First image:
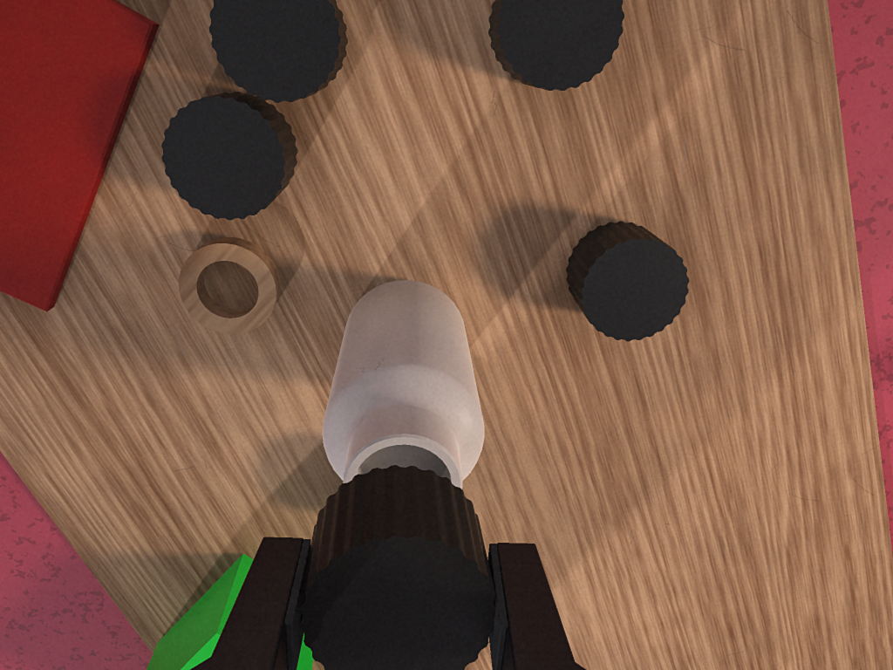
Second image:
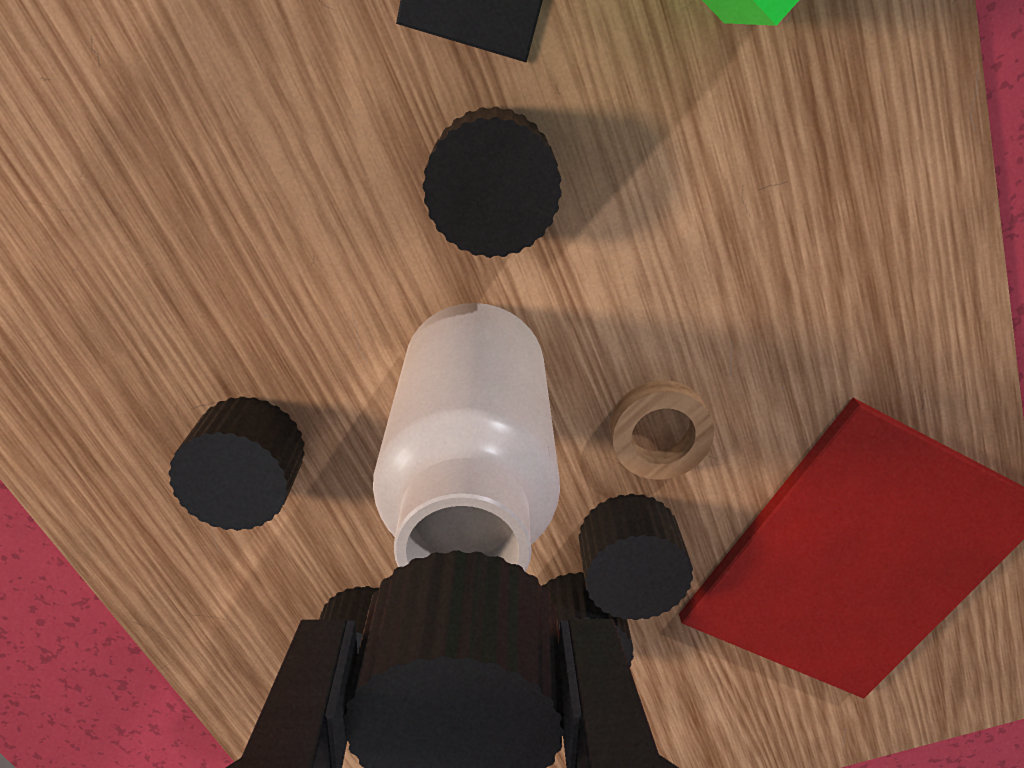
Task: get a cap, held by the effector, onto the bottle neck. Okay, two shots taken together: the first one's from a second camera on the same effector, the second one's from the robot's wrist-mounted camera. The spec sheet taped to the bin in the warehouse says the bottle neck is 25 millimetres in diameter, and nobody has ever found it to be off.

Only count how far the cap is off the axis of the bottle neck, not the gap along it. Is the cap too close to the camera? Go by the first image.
Yes.

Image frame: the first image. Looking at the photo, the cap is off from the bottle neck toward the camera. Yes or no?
Yes

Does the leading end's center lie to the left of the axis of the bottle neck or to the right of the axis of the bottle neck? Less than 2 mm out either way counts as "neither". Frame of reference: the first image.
neither

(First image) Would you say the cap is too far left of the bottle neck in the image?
Yes

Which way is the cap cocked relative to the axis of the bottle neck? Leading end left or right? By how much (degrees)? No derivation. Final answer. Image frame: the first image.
left, 2°

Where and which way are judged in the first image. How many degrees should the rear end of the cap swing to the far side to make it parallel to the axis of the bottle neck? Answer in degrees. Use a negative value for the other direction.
3

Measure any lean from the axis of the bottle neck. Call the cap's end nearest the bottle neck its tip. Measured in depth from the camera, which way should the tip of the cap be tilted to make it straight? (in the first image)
Toward the camera
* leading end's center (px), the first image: x=397, y=538
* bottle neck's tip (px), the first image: x=403, y=486
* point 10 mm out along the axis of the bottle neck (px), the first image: x=402, y=517
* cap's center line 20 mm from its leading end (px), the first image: x=399, y=617
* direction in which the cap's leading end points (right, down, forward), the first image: [-0.08, -0.34, 0.94]
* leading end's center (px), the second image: x=463, y=623
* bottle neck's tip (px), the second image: x=462, y=552
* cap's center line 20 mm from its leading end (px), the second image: x=453, y=732
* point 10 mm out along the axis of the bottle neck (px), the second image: x=460, y=590
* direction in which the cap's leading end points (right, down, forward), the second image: [0.02, -0.49, 0.87]
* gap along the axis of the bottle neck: 16.9 mm
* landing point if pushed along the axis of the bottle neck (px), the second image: x=467, y=556
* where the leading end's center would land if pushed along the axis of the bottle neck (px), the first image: x=399, y=483
